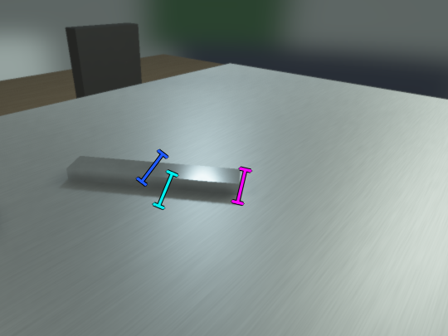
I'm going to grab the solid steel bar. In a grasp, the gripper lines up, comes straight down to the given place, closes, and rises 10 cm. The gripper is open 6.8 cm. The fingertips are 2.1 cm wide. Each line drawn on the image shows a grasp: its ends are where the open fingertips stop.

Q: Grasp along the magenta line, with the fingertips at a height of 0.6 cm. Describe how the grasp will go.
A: It swings in the fingers, since they grip too far from its center of mass.
